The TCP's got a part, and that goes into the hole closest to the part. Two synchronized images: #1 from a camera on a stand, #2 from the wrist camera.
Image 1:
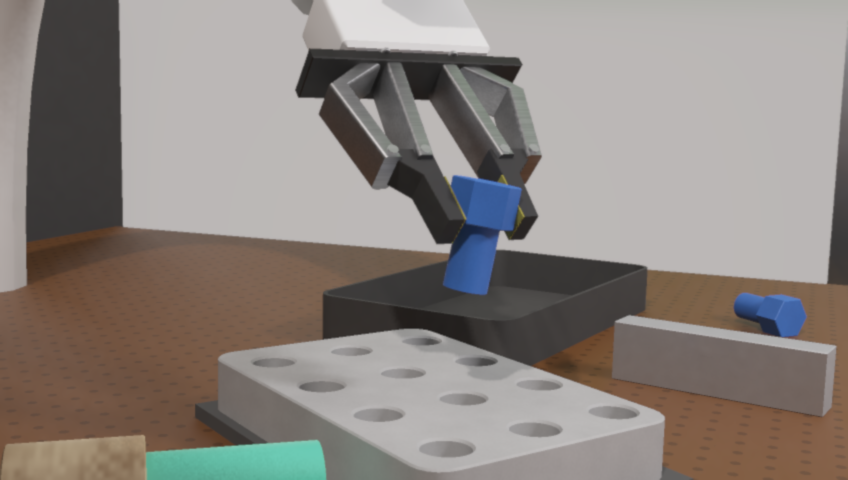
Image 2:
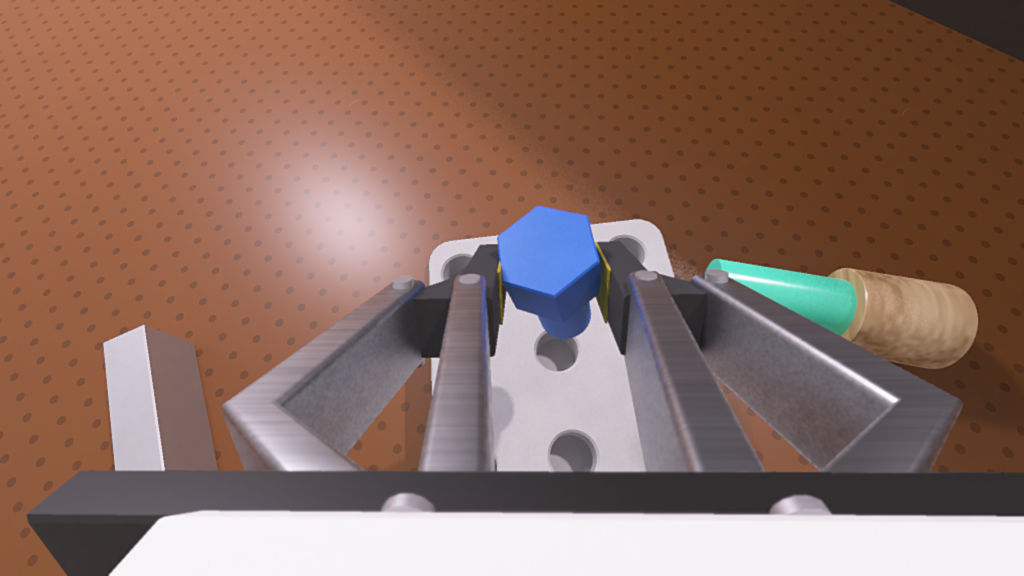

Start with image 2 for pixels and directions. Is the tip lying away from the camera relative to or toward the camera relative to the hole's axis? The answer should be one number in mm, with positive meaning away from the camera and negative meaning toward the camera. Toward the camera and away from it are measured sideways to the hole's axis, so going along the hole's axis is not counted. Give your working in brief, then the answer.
Image 2: tip at (565, 314), hole at (557, 349)
Image 1: tip at (464, 288), hole at (462, 397)
Let g be the gap along the axis, d the offset away from image 2's camera, and s the offset to the right in image 2
s ≈ 0.5 mm
In image 2 it looks 12.8 mm out along the axis: 0.27 g + 0.96 d = 12.8
In image 1 it looks 44.0 mm out along the axis: 0.96 g - 0.27 d - 0.09 s = 44.0
Solving: g = 46.0 mm, d = 0.4 mm
=> 0.4
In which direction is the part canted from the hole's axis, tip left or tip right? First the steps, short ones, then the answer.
Tip at (565, 314)
30 mm back along its center line: (553, 274)
If it were straight, that would be at (572, 278)
The difference has a component of 19.0 px left
At about 3.48 px/mm, that's 19.0 / 3.48 = 5.5 mm
Its top leans asin(5.5 / 30) = 11° that way, so its tip points right
=> right
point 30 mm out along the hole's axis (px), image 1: (464, 327)
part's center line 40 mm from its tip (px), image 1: (484, 193)
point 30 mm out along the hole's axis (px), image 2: (560, 329)
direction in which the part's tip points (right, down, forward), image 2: [0.23, 0.44, 0.87]
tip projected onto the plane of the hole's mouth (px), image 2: (558, 349)
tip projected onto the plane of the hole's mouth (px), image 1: (461, 397)
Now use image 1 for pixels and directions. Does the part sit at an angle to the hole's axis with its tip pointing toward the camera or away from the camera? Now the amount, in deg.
toward, 3 deg
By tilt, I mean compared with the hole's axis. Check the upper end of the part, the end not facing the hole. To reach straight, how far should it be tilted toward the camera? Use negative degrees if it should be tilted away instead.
3°
